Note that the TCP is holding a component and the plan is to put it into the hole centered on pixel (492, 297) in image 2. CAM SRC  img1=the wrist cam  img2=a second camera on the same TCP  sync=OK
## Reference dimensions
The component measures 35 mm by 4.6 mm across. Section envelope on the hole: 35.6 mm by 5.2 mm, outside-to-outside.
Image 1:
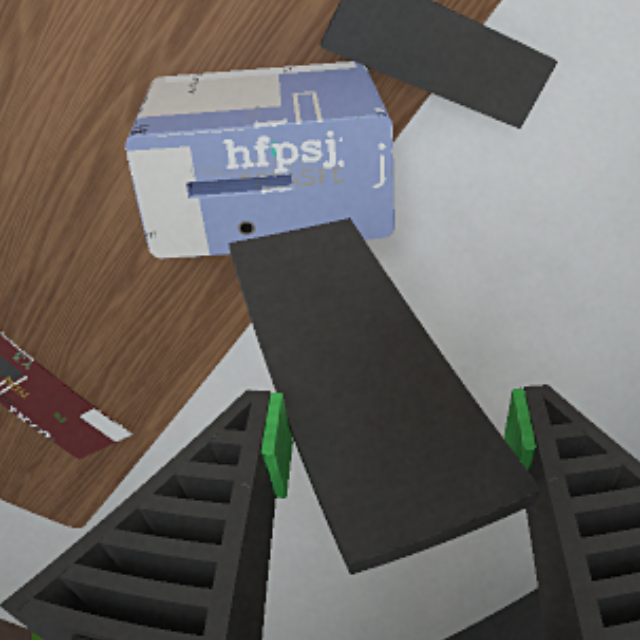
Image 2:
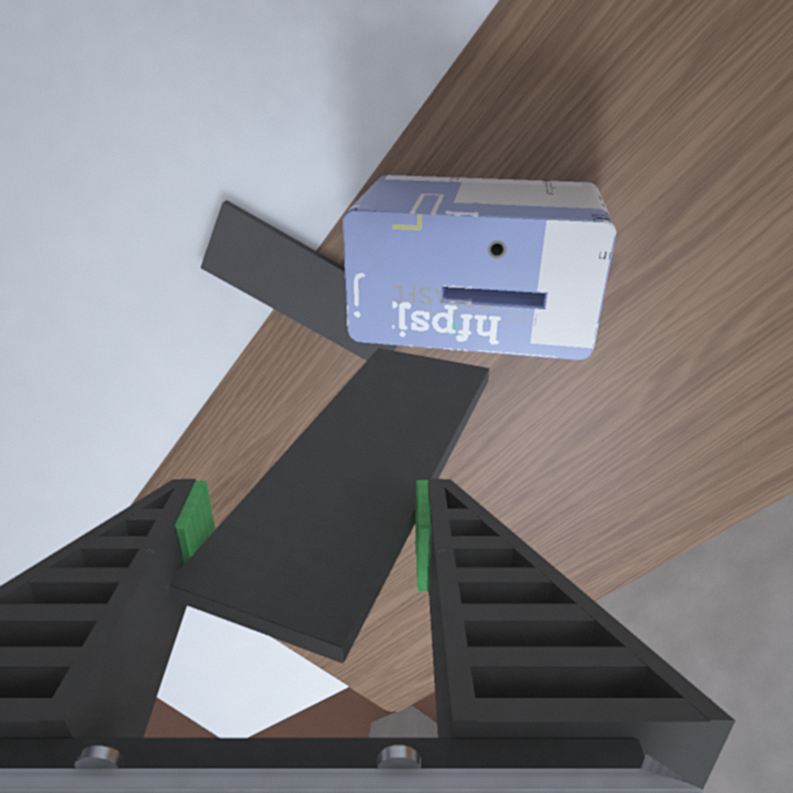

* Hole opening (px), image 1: (240, 186)
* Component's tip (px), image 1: (290, 237)
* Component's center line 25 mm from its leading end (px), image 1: (316, 290)
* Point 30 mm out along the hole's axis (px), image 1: (238, 236)
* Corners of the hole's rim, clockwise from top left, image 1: (187, 183), (291, 175), (292, 188), (190, 197)
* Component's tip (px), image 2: (432, 363)
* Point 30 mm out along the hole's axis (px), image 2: (488, 334)
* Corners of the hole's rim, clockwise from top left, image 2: (442, 286), (545, 293), (543, 307), (441, 300)
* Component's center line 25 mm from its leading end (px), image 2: (402, 406)
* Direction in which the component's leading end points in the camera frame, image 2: [0.37, -0.50, 0.78]
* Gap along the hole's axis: 41.2 mm
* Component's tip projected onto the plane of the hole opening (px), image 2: (447, 309)
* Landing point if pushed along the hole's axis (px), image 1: (284, 167)
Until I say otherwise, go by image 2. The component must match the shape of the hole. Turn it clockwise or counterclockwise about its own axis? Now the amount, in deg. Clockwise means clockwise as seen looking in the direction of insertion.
0.0°
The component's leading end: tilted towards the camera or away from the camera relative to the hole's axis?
Towards
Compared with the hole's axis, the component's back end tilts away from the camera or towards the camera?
Away
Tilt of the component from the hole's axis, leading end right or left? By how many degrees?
10.9° right
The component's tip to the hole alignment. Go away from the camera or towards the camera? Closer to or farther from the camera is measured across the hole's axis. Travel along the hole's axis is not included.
Towards
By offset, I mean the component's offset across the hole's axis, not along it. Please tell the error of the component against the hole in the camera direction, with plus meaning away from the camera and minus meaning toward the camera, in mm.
+7.7 mm
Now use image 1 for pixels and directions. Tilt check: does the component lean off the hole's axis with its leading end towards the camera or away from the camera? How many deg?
1.5° away
